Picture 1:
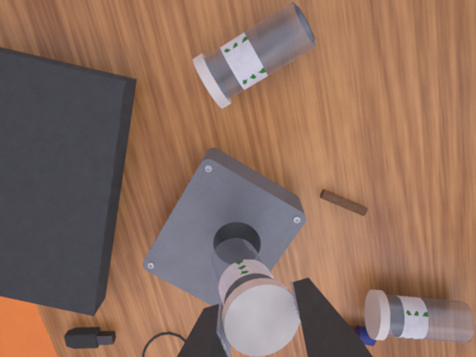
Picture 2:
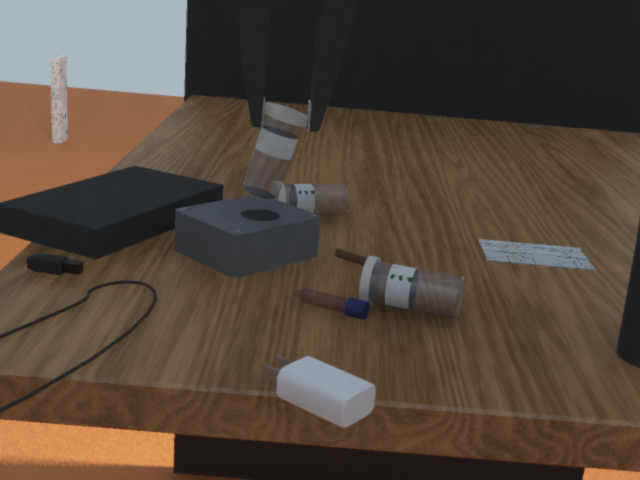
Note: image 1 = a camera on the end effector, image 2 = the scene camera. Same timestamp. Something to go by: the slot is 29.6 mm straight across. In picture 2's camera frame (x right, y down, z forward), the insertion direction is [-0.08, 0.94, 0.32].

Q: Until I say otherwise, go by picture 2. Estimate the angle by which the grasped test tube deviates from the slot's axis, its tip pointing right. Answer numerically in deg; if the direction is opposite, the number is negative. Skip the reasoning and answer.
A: -15

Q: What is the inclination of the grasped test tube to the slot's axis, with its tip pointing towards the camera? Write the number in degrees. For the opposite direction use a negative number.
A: 1

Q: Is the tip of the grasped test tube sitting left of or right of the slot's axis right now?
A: Left

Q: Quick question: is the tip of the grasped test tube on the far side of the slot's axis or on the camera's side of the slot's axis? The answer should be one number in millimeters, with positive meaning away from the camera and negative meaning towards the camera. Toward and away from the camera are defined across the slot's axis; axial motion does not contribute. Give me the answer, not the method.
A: -1

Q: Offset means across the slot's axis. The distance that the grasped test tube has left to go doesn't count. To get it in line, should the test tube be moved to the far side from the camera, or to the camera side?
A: To the far side from the camera, 1 mm.
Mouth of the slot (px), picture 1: (236, 244)
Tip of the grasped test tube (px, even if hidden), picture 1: (233, 259)
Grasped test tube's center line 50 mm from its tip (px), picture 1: (254, 304)
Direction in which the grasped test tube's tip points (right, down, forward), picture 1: [-0.20, -0.20, 0.96]
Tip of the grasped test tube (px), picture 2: (259, 192)
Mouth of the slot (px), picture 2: (260, 215)
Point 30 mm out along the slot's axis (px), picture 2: (262, 175)
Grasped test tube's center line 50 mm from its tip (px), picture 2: (281, 128)
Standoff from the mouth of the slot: 17 mm
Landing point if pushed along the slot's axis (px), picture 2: (258, 215)
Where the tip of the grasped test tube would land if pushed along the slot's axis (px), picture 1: (235, 246)

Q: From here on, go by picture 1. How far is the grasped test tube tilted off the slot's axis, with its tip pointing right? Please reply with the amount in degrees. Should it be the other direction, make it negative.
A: -13

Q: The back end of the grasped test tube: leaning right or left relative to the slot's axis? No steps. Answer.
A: Right

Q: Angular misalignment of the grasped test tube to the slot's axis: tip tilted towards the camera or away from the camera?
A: Away

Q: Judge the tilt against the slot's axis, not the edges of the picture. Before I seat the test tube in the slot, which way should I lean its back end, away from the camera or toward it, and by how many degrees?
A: Away from the camera, by 6 degrees.
